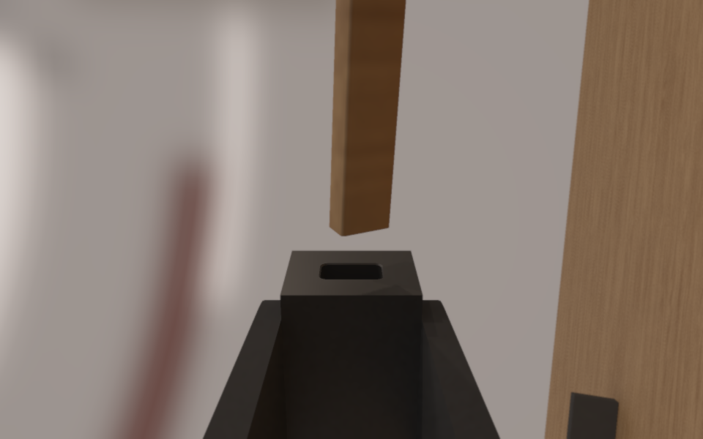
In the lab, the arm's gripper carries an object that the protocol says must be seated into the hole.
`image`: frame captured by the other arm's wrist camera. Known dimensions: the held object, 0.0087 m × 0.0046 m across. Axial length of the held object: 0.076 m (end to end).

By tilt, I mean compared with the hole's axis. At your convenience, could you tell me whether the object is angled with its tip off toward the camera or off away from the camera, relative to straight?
Away
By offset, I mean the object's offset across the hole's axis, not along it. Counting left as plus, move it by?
1.2 mm
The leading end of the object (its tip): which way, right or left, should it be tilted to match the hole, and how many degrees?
Right, 2°
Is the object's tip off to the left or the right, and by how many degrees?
The left, 2°
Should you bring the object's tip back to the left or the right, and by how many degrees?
The right, 2°
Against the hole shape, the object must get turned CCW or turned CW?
CW
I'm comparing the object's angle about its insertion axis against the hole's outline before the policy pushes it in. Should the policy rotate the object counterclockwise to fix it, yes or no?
No.
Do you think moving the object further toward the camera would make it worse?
No
